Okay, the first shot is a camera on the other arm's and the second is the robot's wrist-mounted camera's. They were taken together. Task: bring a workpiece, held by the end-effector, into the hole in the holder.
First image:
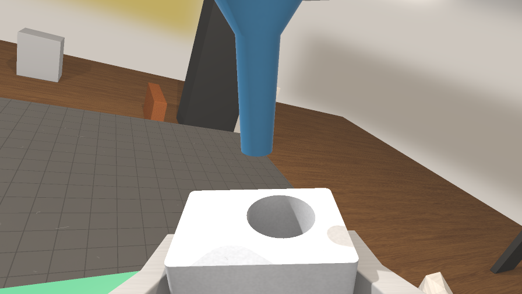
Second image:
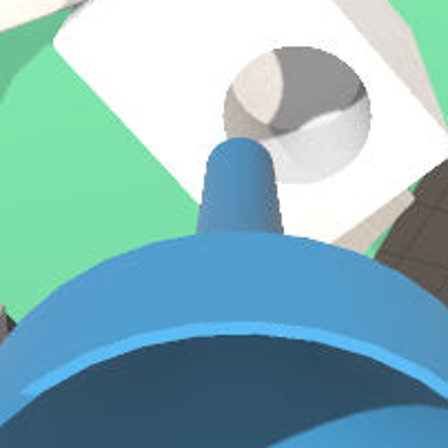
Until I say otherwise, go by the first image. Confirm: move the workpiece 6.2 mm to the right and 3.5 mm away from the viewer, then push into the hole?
Yes. It's already straight, so go ahead.
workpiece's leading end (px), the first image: [256, 150]
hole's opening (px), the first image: [280, 214]
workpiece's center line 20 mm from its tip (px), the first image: [257, 64]
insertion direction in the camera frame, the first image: [0.02, 0.91, 0.41]
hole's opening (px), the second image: [296, 116]
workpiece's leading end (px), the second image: [239, 168]
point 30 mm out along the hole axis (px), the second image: [300, 227]
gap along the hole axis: 21.8 mm
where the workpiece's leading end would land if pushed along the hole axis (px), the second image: [245, 96]
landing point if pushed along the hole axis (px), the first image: [258, 222]

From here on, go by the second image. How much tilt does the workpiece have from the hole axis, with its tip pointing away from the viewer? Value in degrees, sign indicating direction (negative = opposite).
-1
